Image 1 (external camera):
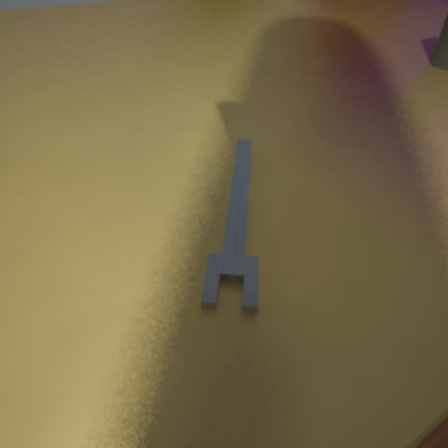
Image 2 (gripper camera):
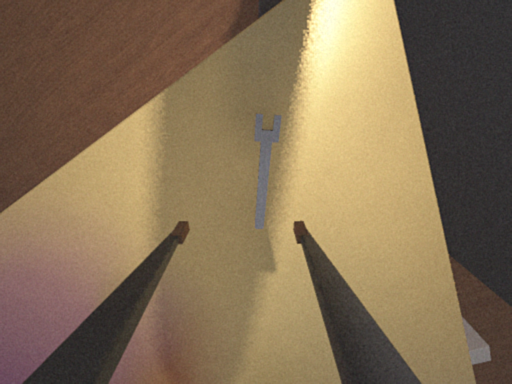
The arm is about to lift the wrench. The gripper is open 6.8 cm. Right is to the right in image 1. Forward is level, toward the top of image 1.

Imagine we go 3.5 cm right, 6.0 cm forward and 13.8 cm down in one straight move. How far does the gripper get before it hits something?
All the way
